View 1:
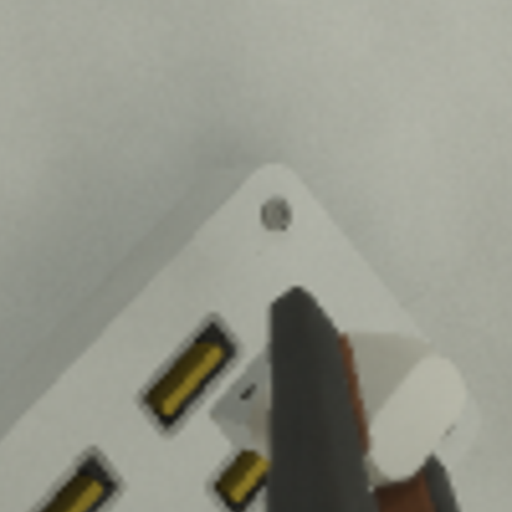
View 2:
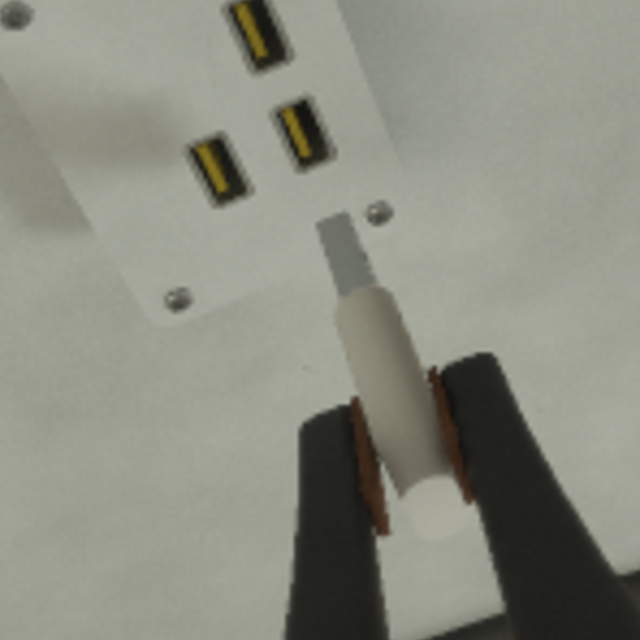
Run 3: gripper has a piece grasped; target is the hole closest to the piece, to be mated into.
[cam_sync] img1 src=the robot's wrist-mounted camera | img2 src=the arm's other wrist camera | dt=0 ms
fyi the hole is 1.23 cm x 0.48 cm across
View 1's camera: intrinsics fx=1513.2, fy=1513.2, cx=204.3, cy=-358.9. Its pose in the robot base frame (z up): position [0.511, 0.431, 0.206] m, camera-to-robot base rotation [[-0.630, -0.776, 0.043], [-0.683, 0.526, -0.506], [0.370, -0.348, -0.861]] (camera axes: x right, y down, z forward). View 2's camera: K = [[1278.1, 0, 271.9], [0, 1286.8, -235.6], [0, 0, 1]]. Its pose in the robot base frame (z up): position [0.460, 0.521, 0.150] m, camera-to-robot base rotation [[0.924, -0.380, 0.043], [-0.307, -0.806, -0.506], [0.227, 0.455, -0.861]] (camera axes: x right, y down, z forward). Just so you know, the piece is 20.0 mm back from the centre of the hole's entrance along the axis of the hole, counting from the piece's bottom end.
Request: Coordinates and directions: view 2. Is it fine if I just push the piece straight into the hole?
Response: Yes. It's lined up and straight, so guide it straight in.
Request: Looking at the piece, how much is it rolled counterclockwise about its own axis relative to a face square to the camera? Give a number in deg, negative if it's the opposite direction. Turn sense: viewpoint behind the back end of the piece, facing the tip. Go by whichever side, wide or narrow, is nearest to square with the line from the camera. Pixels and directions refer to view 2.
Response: +3
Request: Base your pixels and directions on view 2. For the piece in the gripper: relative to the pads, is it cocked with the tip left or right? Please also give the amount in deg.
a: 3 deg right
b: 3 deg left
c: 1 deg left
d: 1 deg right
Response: b
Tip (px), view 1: [257, 386]
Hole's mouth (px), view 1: [190, 374]
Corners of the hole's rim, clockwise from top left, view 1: [213, 319], [238, 351], [167, 431], [142, 398]
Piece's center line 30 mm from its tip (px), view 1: [389, 411]
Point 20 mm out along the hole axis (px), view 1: [257, 387]
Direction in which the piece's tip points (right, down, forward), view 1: [-0.37, 0.35, 0.86]
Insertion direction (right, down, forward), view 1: [-0.37, 0.35, 0.86]
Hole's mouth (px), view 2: [303, 134]
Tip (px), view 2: [343, 244]
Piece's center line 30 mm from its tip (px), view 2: [420, 462]
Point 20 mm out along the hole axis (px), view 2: [342, 245]
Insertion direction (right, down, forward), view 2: [-0.23, -0.45, 0.86]
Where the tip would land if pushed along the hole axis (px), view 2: [304, 134]
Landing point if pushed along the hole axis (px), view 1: [190, 373]
